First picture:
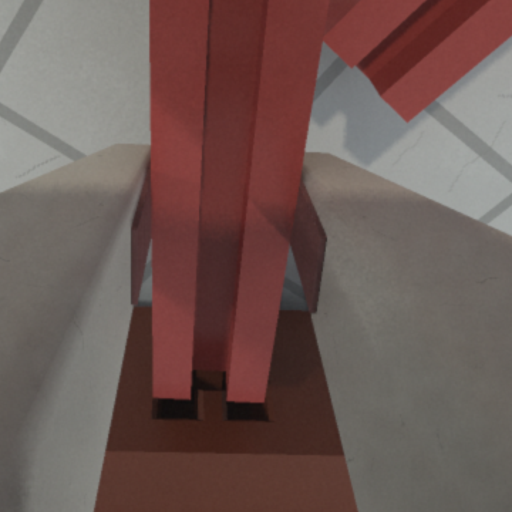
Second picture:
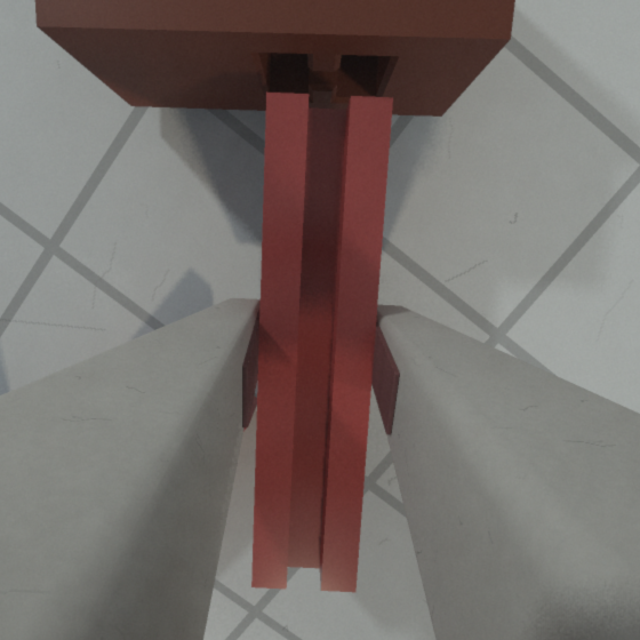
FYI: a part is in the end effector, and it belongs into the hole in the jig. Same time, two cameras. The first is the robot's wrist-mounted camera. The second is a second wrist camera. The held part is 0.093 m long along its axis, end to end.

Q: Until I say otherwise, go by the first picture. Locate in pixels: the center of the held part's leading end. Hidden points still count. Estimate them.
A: x=209, y=356
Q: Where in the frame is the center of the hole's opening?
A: x=211, y=371
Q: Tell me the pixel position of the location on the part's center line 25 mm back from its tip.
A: x=215, y=264
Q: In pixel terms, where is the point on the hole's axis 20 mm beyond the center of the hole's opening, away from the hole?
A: x=217, y=303
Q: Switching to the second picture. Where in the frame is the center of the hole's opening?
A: x=323, y=81
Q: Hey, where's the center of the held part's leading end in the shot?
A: x=326, y=114
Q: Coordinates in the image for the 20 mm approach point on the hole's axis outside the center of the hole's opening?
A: x=317, y=191
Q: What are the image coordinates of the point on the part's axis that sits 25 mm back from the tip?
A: x=319, y=248
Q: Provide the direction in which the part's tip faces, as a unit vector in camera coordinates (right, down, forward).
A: [0.04, -0.98, -0.18]
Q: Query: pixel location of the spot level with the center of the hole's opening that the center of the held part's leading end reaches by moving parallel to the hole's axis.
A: x=328, y=79
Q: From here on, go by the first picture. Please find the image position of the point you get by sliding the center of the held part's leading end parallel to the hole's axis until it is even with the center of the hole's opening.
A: x=207, y=376
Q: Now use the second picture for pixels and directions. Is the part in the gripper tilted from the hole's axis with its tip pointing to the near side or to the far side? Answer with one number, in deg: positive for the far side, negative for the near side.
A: 0
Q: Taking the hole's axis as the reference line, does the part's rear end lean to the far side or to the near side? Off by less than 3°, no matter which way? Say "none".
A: none
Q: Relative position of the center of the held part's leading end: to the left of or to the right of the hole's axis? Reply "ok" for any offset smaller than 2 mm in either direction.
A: ok
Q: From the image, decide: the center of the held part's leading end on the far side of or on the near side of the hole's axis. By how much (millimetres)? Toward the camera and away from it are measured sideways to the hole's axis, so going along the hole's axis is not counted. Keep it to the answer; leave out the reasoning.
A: 1 mm to the near side
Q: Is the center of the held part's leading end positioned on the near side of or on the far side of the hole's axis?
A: near side
